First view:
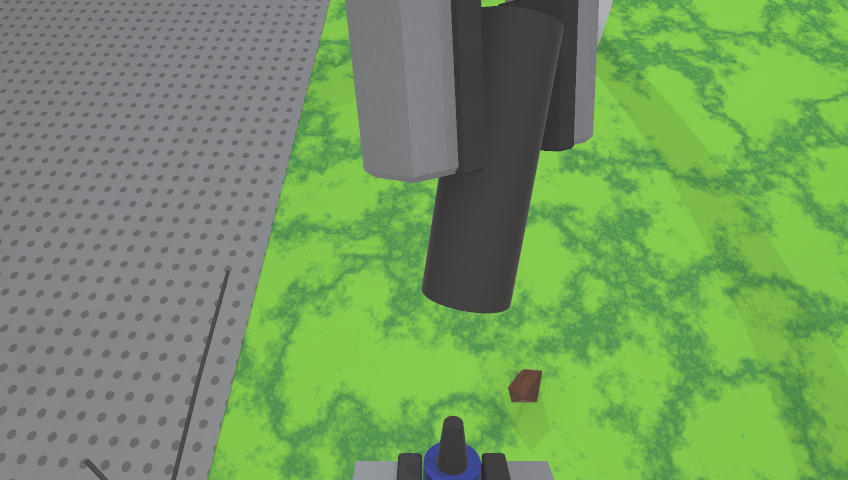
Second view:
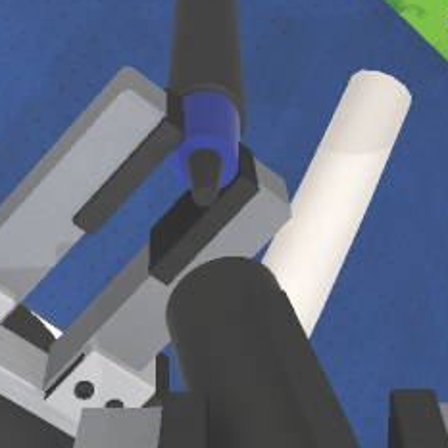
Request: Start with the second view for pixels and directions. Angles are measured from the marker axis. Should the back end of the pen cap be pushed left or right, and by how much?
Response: Left, 13°
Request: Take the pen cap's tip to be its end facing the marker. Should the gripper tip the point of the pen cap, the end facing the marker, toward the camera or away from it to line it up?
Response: Toward the camera
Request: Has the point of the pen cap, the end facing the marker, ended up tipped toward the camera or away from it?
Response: Away from it
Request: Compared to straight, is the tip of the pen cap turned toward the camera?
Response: No
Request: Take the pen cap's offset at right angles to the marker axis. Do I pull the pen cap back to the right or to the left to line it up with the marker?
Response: left
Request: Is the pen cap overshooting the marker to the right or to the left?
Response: right
